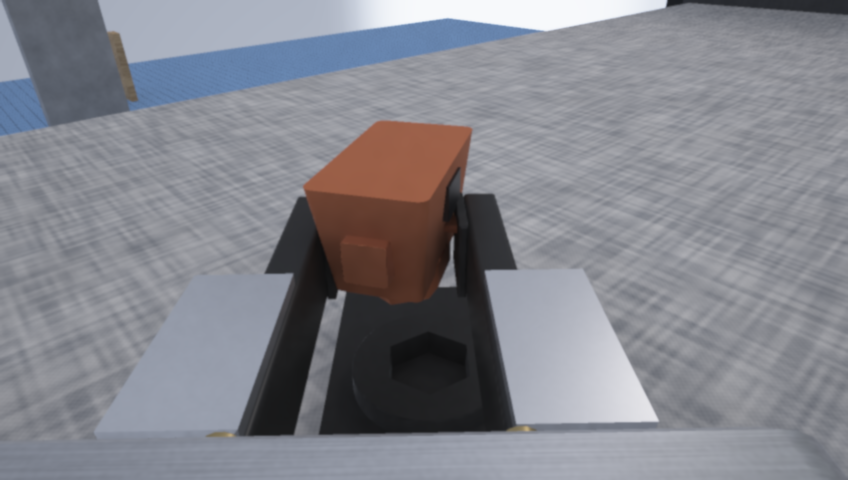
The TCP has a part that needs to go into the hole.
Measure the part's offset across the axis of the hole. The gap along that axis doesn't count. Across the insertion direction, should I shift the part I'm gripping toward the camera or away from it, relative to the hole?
I should shift it away from the camera.
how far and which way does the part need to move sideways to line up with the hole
6.9 mm right
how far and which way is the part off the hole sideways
6.9 mm left
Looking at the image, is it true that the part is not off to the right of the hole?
Yes
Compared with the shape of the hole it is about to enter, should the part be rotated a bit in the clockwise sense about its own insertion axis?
No
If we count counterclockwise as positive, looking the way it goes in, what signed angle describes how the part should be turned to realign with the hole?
16°
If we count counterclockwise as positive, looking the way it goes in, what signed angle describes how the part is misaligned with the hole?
-16°
